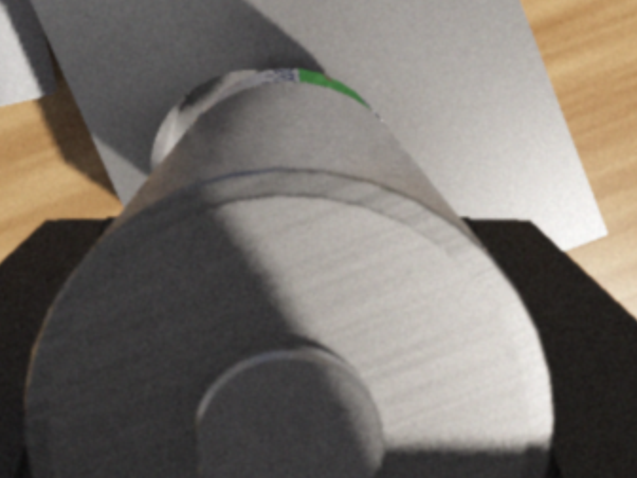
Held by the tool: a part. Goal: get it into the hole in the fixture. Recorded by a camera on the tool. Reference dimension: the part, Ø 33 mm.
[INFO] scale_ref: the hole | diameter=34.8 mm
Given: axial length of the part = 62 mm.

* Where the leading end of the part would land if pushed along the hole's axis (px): (288,161)
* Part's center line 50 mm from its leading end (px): (288,341)
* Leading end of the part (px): (288,175)
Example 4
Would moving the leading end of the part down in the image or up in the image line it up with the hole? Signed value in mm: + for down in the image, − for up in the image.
2
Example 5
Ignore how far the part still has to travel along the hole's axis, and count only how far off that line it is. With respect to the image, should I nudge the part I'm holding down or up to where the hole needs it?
down
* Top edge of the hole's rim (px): (254,70)
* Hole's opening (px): (254,173)
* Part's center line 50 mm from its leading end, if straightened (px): (289,344)
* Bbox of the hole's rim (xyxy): [150, 70, 358, 273]
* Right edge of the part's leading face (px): (395,175)
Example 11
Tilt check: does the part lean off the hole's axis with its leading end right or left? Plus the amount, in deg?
0 deg
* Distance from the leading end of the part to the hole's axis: 6 mm
